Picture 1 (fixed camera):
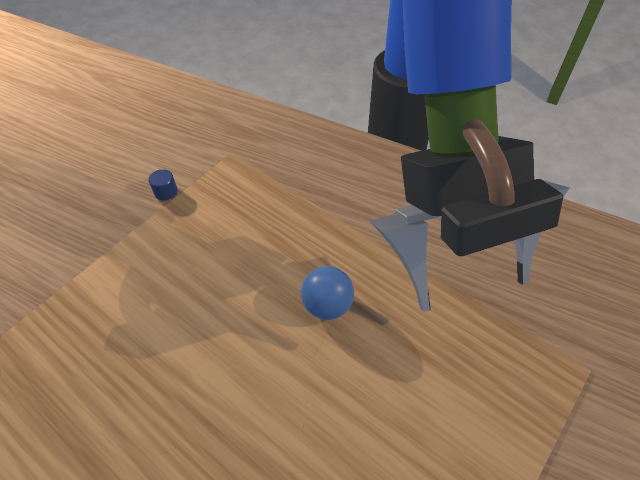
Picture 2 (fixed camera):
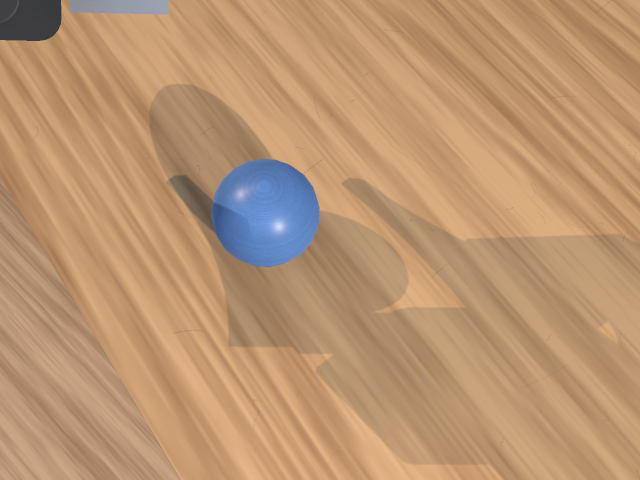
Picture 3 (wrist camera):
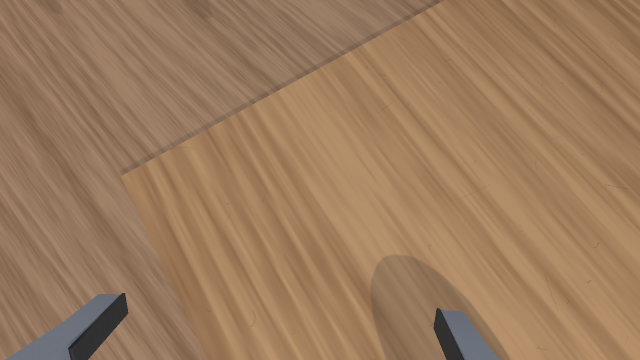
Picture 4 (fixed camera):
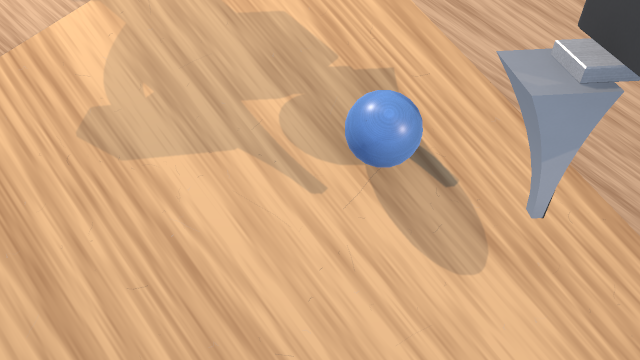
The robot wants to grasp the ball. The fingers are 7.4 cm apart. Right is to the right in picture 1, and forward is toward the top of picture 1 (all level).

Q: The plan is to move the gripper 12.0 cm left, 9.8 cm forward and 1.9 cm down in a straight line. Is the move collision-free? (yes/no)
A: yes
